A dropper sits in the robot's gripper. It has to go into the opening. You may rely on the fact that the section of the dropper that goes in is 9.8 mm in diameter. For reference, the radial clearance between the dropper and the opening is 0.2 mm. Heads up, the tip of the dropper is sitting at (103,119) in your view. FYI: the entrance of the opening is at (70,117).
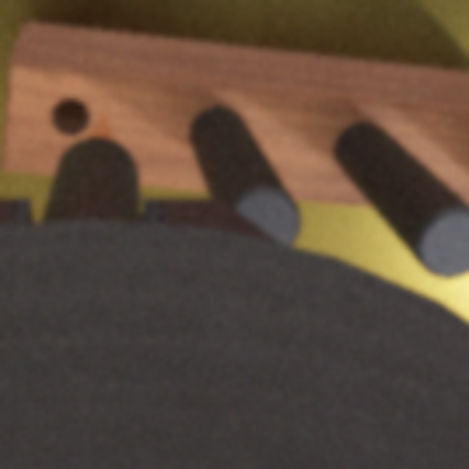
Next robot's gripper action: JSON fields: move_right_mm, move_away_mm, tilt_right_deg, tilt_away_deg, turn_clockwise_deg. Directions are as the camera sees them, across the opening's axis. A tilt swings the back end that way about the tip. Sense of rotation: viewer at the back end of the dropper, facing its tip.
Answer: {"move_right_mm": -8.1, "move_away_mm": 2.3, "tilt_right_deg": 2, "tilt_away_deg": 5, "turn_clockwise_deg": 0}
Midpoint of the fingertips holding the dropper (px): (87,237)
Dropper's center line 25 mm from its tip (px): (100,142)
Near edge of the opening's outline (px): (70,97)
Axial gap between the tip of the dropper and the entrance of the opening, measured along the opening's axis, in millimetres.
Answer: Hard to tell at this size: roughly 0 to 13 mm. A closer look would help.
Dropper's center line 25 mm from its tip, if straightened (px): (105,152)
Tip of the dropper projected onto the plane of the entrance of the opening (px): (102,108)
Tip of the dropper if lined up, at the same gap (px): (69,128)
